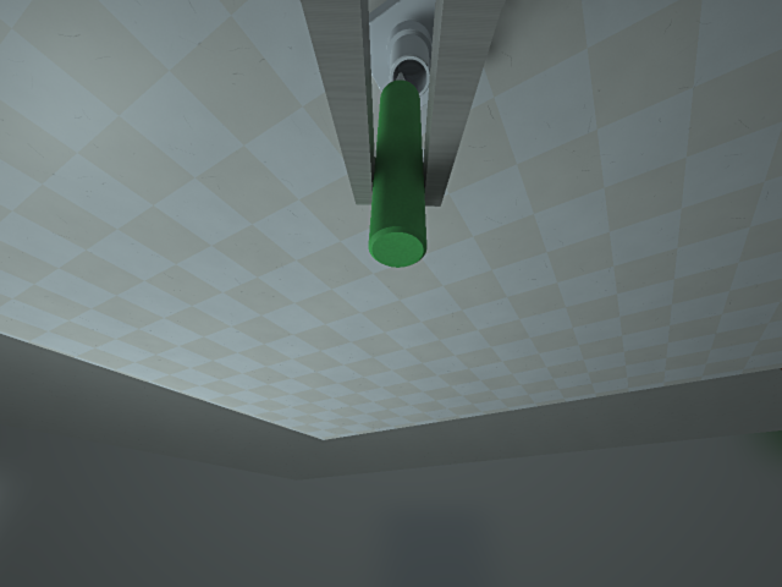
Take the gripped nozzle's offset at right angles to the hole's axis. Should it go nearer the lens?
No
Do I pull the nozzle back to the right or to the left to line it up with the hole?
right
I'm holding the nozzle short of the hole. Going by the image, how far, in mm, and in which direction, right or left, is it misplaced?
4.1 mm, left
